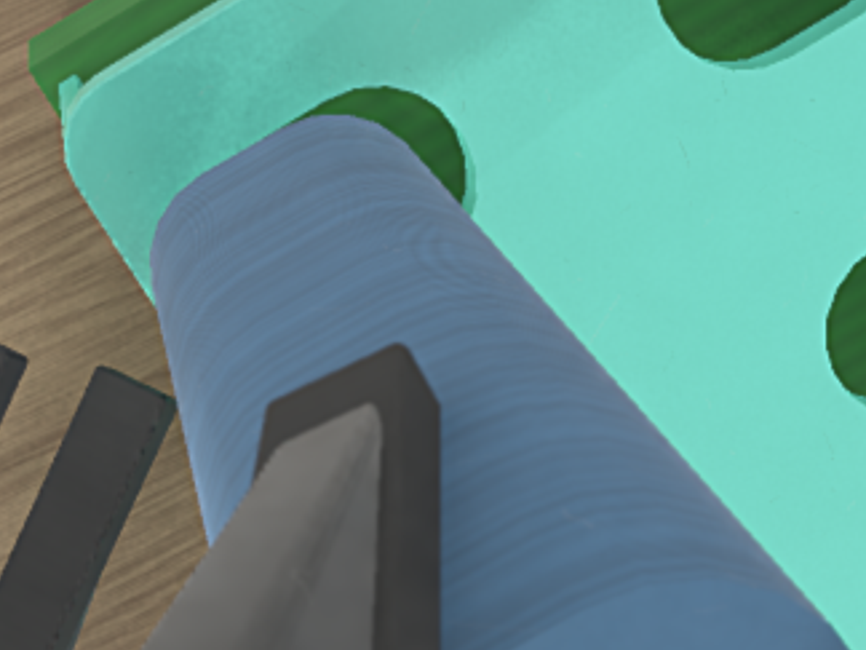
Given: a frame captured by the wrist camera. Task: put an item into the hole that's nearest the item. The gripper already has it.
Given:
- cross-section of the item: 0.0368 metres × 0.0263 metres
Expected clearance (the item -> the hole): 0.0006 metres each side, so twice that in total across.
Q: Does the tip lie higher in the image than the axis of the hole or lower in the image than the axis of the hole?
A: Higher

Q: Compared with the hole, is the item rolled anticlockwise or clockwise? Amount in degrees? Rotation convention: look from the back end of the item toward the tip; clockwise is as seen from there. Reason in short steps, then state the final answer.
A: Across its tip, its midline runs from (166, 316) to (422, 170)
Matched to the hole, that would run from (168, 319) to (421, 167)
So it's rolled about 1° clockwise
=> 1° clockwise

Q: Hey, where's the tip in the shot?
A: (294, 243)

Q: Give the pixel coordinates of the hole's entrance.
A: (341, 211)

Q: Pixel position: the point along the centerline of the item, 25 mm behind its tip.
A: (322, 297)

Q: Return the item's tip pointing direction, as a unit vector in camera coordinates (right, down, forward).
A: [-0.19, -0.38, 0.90]

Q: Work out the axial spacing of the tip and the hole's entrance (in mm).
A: 18.8

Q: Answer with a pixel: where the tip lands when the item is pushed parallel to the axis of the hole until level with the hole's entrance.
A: (276, 208)
